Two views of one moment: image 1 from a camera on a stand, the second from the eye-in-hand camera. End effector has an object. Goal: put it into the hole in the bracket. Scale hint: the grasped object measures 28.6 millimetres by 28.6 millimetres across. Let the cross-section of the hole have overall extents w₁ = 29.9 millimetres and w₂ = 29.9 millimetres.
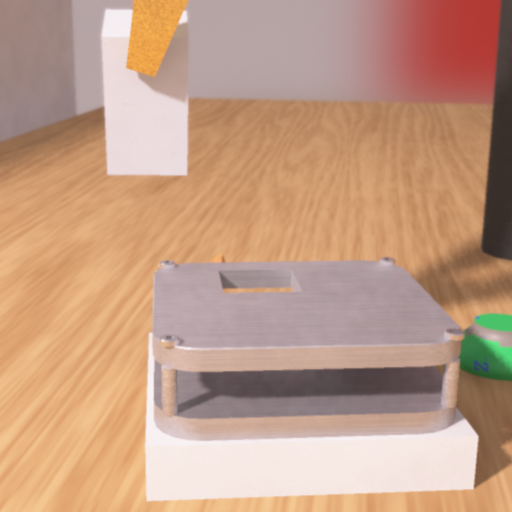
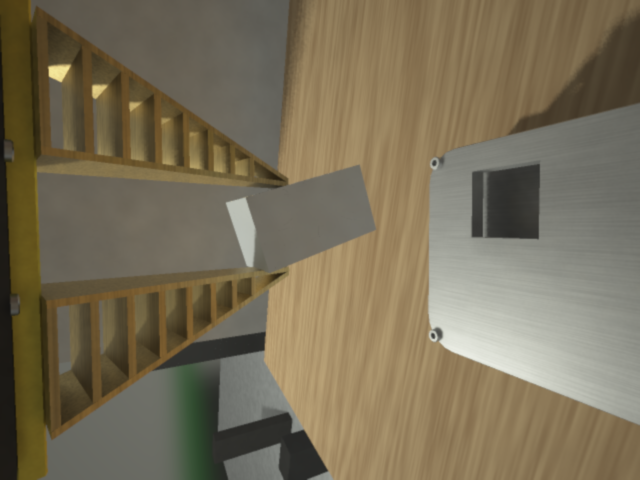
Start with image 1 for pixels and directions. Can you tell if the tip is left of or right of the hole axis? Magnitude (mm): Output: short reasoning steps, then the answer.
Tip at x=147, y=157, hole at x=259, y=280
Gap along the axis ≈ 48.4 mm
Pushed straight in, it lands at x=150, y=280
Its miss has a component of 108.8 px left
Scale that way ≈ 2.56 px/mm
Offset = 108.8 / 2.56 = 42.5 mm
Answer: 42.5 mm left

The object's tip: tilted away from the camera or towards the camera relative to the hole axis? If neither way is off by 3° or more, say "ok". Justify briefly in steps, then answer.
If it were straight, the object would be seen about 81° from end-on
It's seen about 63° from end-on
Its tail end leans 81 - 63 = 18° towards the camera, so its tip points away from the camera
Answer: Away
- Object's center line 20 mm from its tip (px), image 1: x=147, y=107
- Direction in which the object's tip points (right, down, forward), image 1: [-0.04, 0.83, 0.55]
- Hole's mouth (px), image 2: x=502, y=202
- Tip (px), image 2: x=349, y=200
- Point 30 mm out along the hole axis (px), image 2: x=452, y=200
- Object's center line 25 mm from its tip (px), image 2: x=302, y=216
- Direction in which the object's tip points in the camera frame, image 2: [0.84, -0.32, 0.44]
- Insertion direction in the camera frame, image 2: [0.88, -0.02, 0.47]
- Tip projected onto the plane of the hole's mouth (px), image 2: x=427, y=203
